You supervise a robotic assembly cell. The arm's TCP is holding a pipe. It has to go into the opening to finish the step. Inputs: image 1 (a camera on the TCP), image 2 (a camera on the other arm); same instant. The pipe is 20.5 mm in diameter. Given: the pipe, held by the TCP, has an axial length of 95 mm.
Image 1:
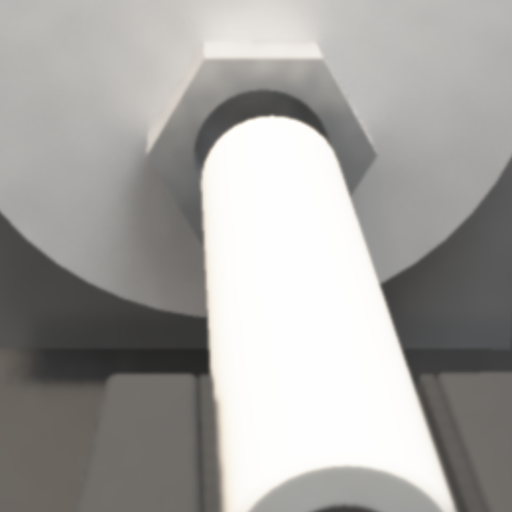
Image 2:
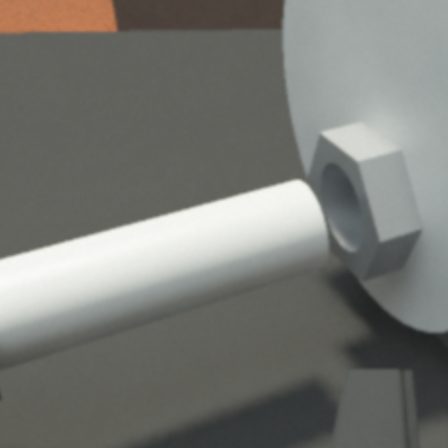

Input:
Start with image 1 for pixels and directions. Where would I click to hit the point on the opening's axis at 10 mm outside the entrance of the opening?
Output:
[265, 176]

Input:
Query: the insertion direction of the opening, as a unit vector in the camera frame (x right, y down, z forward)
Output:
[0.02, -0.30, 0.95]

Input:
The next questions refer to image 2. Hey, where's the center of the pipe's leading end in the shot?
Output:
[307, 225]

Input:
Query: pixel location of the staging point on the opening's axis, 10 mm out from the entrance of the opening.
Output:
[301, 219]

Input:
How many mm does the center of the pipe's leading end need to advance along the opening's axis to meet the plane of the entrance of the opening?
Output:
9.0 mm

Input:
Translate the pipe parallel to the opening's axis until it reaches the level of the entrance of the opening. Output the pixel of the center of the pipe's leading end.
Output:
[343, 214]

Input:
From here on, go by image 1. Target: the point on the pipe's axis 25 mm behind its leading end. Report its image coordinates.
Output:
[283, 247]

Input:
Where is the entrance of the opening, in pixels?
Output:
[262, 155]

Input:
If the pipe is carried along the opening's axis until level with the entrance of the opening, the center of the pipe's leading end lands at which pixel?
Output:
[267, 164]

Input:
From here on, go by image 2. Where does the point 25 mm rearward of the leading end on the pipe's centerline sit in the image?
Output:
[201, 256]

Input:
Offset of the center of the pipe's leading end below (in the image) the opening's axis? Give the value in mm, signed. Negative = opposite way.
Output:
1.7

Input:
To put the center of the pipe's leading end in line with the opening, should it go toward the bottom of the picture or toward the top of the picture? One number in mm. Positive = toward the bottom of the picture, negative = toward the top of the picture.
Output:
-1.7

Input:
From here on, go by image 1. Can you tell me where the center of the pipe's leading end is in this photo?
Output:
[271, 183]

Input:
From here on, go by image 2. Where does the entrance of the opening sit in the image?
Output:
[341, 207]
